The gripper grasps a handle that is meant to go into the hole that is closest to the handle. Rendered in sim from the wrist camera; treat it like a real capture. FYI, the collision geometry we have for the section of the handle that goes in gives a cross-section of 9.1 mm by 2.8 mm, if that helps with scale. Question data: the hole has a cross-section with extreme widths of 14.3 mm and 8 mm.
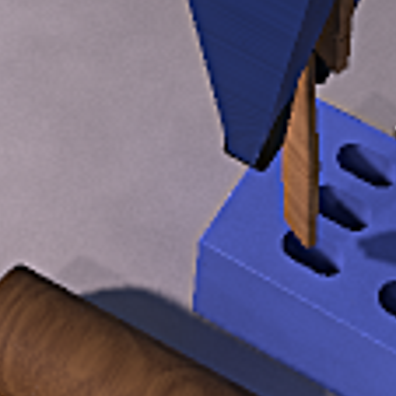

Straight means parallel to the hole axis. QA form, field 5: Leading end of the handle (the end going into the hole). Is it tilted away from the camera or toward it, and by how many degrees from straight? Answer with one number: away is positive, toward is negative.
11°

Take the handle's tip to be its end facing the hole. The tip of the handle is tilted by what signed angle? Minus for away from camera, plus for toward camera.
-11°

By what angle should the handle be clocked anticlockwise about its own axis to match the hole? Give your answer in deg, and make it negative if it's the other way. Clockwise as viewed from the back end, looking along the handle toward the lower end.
+24

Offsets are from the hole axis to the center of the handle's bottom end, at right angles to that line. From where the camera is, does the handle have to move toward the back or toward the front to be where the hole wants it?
back

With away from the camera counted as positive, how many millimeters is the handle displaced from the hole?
-1.7 mm

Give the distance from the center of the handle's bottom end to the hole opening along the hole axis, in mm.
9.7 mm

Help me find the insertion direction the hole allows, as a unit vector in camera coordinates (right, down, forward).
[0.00, 0.51, 0.86]

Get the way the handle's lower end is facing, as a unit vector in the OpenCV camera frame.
[0.12, 0.36, 0.92]

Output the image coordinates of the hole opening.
(313, 251)

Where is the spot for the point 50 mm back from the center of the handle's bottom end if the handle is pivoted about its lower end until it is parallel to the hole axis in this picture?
(333, 107)

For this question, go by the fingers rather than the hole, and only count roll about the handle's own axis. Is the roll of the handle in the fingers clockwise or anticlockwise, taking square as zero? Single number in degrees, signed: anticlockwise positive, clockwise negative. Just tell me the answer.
-24

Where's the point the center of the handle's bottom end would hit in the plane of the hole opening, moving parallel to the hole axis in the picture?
(295, 254)

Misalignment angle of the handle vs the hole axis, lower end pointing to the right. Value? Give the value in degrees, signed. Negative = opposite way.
+4

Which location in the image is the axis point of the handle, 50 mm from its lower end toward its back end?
(300, 150)

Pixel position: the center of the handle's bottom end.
(300, 234)
